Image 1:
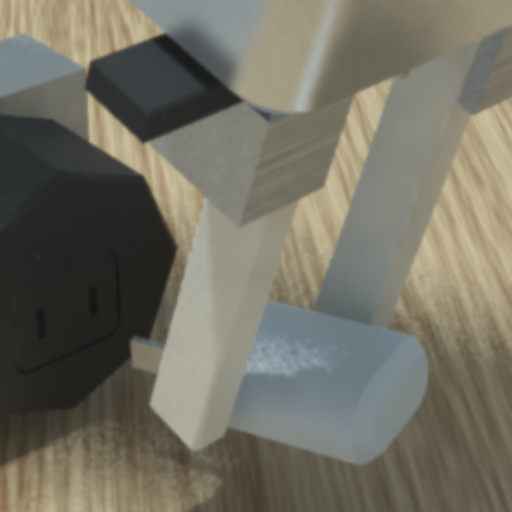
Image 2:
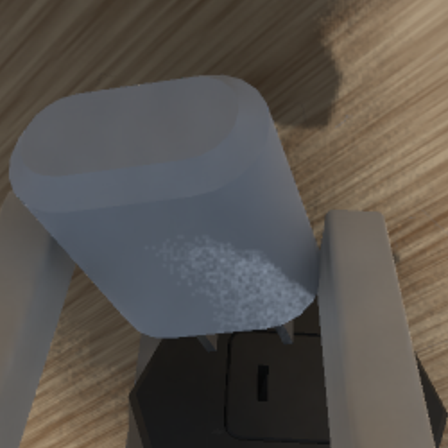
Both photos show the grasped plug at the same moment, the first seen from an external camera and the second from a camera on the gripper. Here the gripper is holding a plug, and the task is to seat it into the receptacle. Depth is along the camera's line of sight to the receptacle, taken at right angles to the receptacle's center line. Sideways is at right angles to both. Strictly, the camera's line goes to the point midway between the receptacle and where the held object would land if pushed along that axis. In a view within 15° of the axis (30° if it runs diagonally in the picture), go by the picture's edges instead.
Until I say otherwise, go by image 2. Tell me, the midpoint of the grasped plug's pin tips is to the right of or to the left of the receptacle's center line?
left
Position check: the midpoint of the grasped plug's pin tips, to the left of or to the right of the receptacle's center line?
left
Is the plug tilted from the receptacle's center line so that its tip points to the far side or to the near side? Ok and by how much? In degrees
far side, 10°
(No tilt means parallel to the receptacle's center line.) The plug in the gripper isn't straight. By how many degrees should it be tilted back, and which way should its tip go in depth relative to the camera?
10°, tip toward the camera
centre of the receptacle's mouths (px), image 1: [67, 312]
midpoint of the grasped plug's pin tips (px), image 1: [149, 335]
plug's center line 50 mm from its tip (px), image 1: [380, 397]
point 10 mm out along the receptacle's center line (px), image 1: [96, 334]
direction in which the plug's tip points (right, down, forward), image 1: [-0.85, -0.18, 0.49]
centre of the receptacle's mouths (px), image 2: [298, 385]
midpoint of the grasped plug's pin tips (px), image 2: [251, 330]
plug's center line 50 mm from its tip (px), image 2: [141, 148]
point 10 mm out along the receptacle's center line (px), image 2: [308, 359]
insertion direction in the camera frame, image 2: [-0.17, 0.64, 0.75]
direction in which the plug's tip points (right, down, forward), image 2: [0.19, 0.58, 0.79]
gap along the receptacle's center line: 14 mm
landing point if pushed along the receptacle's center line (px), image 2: [242, 367]
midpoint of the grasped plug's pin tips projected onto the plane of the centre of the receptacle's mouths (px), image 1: [108, 305]
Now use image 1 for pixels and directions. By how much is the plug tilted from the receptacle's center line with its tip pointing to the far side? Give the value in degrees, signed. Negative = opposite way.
-11
